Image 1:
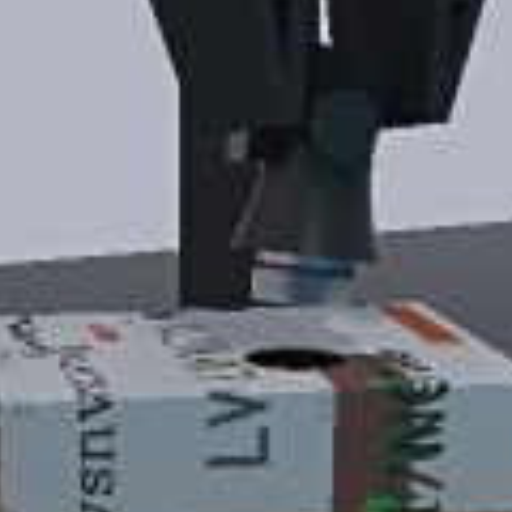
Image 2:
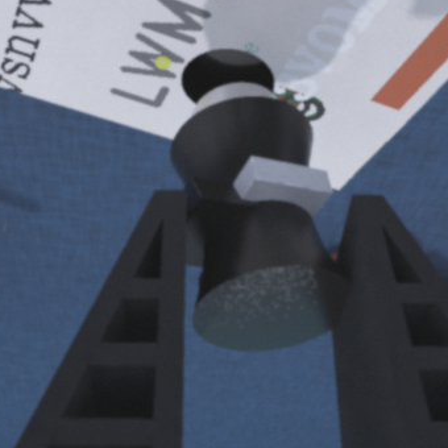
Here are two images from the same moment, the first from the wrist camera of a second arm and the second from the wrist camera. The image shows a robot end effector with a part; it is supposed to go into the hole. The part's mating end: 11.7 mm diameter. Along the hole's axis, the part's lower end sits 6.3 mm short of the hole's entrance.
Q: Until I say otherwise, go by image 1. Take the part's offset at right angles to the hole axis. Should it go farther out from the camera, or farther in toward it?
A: Farther in toward the camera, 1.6 mm.
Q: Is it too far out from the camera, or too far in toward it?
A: Too far out from the camera, 1.6 mm.
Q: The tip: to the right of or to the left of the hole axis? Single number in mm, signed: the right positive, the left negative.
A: 0.4
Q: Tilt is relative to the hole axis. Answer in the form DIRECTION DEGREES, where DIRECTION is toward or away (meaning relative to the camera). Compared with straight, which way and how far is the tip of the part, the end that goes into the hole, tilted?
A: toward 9
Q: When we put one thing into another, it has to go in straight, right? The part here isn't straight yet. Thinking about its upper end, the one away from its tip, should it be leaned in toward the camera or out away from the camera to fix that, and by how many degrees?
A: In toward the camera, 9 degrees.
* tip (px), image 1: (299, 303)
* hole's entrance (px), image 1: (294, 358)
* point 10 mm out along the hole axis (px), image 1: (296, 274)
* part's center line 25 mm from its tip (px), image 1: (327, 87)
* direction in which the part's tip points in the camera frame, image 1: [-0.11, 0.98, 0.19]
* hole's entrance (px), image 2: (227, 83)
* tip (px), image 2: (235, 115)
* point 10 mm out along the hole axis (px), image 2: (224, 143)
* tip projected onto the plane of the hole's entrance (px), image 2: (237, 78)
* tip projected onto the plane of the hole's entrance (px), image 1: (297, 356)
